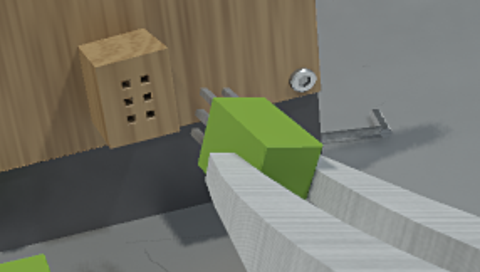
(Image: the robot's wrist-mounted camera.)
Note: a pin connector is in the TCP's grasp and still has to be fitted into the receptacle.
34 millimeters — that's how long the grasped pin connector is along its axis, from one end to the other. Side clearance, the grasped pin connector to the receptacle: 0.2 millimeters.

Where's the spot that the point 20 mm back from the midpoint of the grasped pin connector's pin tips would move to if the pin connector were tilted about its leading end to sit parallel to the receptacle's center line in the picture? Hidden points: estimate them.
(244, 143)
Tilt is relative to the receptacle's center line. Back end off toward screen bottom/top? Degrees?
Toward screen bottom, 4°
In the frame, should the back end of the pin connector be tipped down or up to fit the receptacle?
up
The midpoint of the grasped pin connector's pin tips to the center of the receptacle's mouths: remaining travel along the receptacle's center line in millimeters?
26.0 mm
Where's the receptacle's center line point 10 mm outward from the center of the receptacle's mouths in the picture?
(149, 112)
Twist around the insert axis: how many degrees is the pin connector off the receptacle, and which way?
17°, clockwise
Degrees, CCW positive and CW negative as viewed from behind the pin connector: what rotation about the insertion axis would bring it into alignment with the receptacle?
17°
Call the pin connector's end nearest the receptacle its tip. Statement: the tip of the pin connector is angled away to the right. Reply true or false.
false
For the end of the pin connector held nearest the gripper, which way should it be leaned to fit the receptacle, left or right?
left
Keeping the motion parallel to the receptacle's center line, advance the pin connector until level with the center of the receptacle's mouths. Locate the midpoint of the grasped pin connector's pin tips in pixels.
(173, 78)
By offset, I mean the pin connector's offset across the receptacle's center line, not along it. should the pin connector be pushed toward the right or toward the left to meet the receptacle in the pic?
toward the left
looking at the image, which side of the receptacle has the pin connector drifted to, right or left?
right
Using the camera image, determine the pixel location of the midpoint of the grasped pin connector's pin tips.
(209, 111)
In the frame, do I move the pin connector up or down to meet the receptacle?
down
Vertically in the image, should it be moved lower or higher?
Lower
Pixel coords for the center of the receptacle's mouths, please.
(138, 99)
